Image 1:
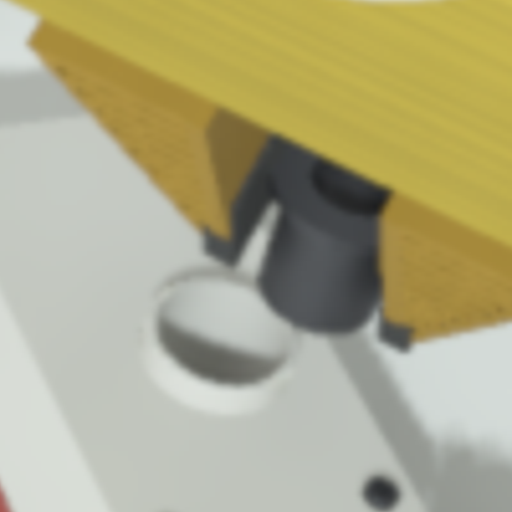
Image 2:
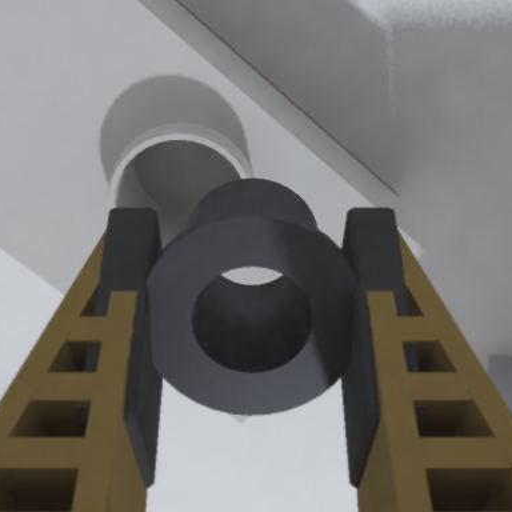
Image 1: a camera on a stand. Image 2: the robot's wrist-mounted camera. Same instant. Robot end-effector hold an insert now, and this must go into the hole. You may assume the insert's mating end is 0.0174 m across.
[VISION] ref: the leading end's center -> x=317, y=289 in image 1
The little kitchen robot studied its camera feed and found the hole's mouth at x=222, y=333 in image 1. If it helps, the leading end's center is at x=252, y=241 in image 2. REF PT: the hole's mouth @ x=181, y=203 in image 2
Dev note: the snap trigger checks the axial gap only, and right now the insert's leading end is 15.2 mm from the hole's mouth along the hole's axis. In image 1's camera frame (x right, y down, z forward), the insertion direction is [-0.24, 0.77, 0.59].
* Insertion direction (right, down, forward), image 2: [0.00, -0.36, 0.93]
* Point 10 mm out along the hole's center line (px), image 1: x=239, y=284
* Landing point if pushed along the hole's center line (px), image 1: x=290, y=364

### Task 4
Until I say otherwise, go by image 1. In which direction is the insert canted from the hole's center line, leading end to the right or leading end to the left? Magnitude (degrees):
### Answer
0 degrees
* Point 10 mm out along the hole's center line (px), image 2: x=174, y=229
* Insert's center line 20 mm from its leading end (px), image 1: x=354, y=186

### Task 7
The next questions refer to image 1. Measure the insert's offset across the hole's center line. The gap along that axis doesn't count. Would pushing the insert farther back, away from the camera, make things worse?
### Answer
No

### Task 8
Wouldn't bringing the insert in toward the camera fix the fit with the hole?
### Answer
No
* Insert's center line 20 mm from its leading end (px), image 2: x=252, y=318
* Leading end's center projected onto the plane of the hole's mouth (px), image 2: x=252, y=200

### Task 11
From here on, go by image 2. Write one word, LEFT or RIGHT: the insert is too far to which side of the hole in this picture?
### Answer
RIGHT
